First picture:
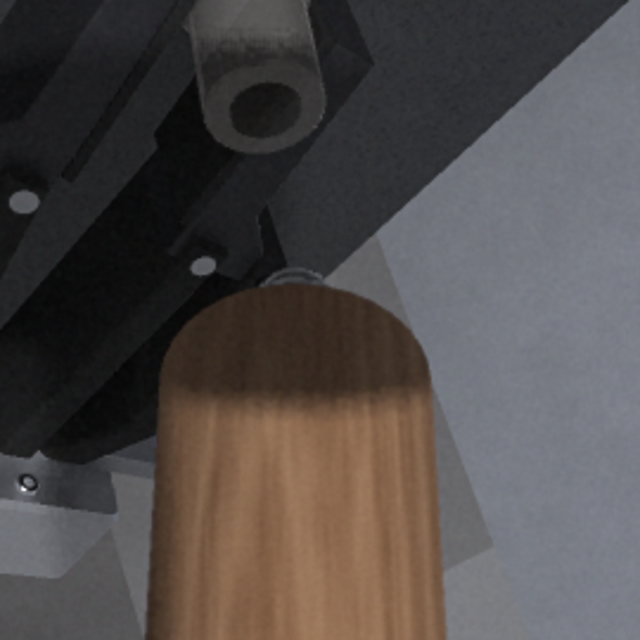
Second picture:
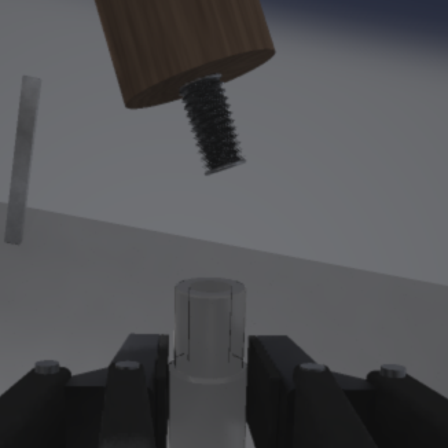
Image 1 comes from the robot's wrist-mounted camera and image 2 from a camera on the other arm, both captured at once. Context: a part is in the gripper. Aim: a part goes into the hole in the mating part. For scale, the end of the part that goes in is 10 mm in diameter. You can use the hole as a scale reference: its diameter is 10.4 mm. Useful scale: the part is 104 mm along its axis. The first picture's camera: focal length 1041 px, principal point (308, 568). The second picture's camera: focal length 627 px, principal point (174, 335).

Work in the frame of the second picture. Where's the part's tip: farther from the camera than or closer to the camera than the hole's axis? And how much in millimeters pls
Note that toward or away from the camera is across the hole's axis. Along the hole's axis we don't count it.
closer, 3.0 mm

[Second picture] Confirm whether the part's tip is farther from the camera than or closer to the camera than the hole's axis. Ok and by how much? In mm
closer, 3.0 mm

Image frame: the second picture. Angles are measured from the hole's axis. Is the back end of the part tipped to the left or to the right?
left

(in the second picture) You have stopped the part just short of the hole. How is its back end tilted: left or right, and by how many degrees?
Left, 19°

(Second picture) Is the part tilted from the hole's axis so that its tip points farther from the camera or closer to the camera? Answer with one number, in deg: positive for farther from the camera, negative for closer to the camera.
-7

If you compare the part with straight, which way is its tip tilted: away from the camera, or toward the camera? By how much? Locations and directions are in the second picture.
Toward the camera, 7 degrees
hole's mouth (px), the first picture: (265, 111)
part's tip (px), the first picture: (295, 295)
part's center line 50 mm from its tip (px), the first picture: (296, 596)
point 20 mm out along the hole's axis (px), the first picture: (288, 229)
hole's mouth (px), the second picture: (210, 286)
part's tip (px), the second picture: (225, 169)
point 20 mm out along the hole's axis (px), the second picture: (212, 202)
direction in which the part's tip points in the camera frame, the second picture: [0.31, 0.93, 0.20]
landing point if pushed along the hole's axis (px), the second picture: (221, 290)
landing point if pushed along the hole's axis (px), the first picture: (264, 132)
